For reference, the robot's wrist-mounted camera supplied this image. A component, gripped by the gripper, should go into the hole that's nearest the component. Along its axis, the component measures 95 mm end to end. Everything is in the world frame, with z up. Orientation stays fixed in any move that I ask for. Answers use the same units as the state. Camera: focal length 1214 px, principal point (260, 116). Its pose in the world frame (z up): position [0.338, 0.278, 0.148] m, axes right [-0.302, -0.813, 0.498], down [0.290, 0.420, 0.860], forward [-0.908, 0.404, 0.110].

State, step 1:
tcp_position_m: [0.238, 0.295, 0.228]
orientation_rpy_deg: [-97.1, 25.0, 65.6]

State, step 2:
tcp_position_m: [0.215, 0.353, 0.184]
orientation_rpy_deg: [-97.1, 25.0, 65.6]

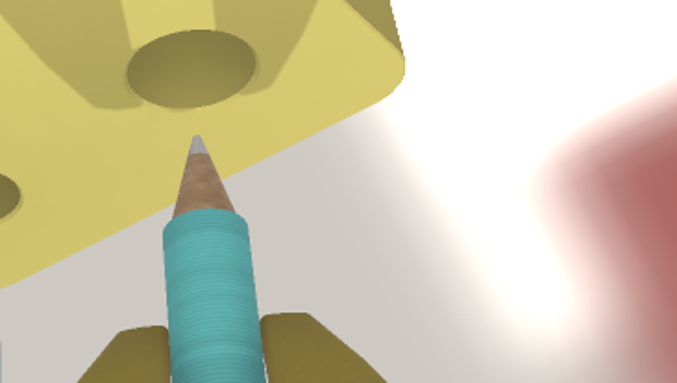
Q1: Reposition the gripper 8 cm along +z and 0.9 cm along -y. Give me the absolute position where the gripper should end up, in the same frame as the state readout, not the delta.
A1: [0.215, 0.344, 0.264]
